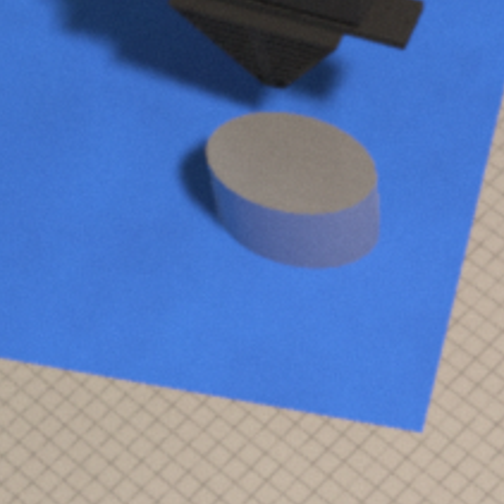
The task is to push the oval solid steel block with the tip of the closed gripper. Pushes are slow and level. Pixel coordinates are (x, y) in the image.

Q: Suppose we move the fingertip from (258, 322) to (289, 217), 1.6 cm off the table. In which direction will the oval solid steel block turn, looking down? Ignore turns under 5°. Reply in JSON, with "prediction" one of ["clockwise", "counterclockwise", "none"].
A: {"prediction": "none"}
